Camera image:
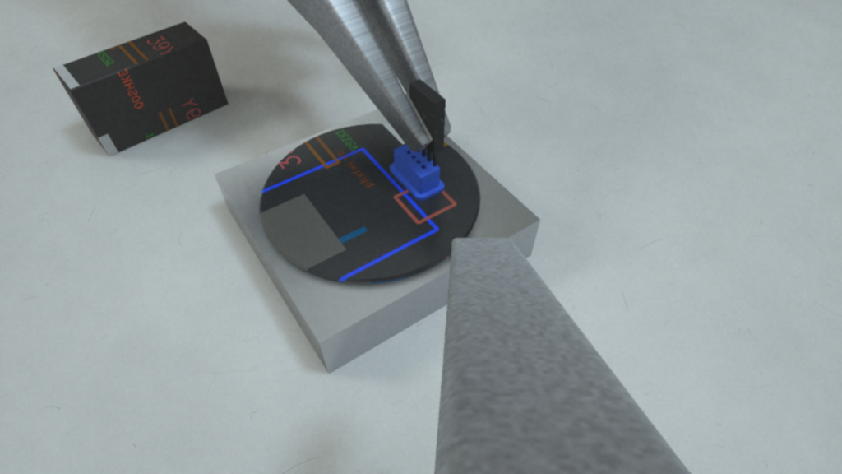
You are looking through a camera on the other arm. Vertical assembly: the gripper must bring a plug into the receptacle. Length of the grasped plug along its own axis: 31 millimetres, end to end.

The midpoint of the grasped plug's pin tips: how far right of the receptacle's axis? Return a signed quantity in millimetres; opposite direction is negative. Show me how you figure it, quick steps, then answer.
Tip at [426, 158], receptacle at [416, 159]
Gap along the axis ≈ 2.7 mm
Pushed straight in, it lands at [426, 163]
Its miss has a component of 10.0 px right
Scale that way ≈ 2.54 px/mm
Offset = 10.0 / 2.54 = 3.9 mm
=> 3.9
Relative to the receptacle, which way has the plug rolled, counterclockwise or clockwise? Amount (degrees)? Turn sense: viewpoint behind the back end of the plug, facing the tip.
counterclockwise, 2°
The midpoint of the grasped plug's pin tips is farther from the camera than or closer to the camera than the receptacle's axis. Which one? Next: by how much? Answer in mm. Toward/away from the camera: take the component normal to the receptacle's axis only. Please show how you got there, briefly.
Tip at [426, 158], receptacle at [416, 159]
Gap along the axis ≈ 2.7 mm
Pushed straight in, it lands at [426, 163]
Its miss has a component of 4.4 px closer to the camera
Scale that way ≈ 1.71 px/mm
Offset = 4.4 / 1.71 = 2.6 mm
=> closer, 2.6 mm
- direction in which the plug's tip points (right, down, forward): [0.00, 0.64, 0.77]
